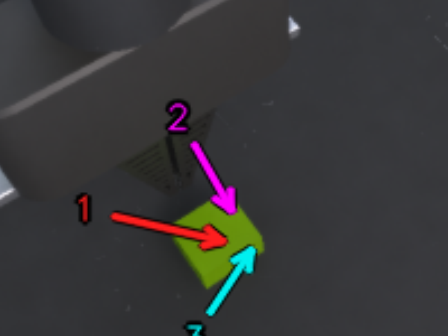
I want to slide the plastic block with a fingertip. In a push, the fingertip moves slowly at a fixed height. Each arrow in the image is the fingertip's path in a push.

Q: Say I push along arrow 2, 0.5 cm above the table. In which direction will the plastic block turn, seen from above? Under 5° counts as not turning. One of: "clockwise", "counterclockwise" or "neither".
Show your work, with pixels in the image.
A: The push goes from (194, 144) to (231, 210).
In the image, it goes mostly down.
The center of mass is at (216, 239).
The push's line passes right of the center of mass.
Pushing down, right of the center of mass, turns it clockwise.
Answer: clockwise
